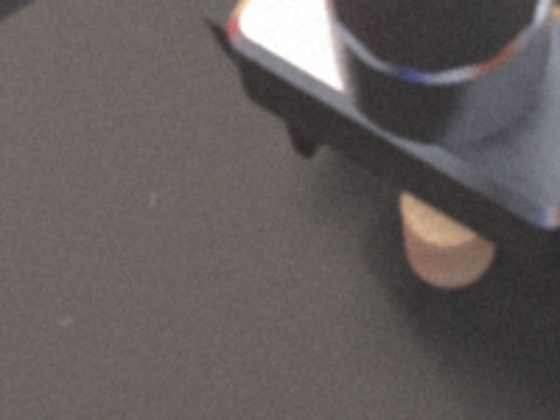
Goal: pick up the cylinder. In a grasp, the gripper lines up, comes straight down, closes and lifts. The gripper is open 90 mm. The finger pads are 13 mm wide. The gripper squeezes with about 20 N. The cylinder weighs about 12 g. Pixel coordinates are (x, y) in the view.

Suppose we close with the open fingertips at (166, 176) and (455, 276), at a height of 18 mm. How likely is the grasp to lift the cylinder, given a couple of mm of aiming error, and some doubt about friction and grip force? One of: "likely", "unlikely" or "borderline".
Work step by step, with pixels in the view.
Way in: a finger hits the cylinder at (464, 236).
Answer: unlikely
